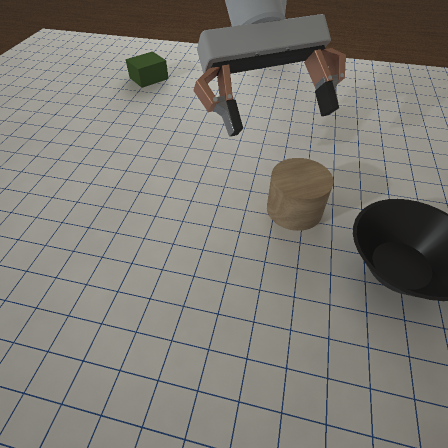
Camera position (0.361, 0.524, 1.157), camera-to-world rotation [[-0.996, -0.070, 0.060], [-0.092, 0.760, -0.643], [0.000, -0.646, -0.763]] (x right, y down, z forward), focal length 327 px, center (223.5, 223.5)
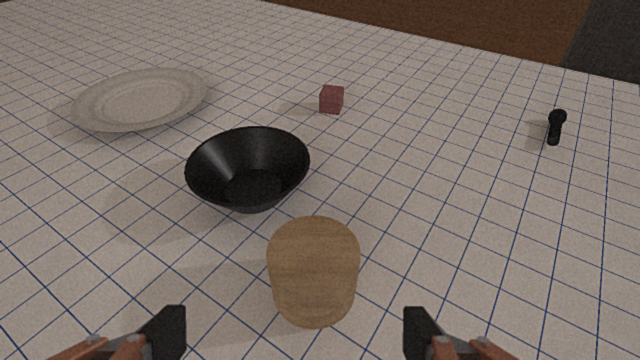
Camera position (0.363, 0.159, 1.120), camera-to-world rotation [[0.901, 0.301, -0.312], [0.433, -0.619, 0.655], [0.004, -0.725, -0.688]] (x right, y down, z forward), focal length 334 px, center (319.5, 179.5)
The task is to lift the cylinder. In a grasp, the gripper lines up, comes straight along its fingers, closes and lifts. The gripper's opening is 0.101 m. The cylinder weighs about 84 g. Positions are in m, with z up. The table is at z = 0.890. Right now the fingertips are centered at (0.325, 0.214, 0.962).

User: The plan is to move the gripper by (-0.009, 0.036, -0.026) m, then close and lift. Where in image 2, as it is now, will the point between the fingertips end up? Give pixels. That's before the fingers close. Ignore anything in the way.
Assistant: (311, 286)

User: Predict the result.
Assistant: It slips out as the fingers close.

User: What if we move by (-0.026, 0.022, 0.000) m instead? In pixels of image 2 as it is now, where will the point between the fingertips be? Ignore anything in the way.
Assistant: (271, 270)

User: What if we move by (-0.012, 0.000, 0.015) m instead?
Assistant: (270, 303)

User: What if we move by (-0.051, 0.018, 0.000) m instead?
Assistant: (229, 259)

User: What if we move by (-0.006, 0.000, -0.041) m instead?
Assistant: (289, 354)

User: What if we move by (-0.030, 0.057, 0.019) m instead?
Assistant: (294, 200)

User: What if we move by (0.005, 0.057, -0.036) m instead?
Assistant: (346, 275)

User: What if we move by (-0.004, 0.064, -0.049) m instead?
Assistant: (337, 272)

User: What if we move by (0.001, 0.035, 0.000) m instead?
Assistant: (327, 270)
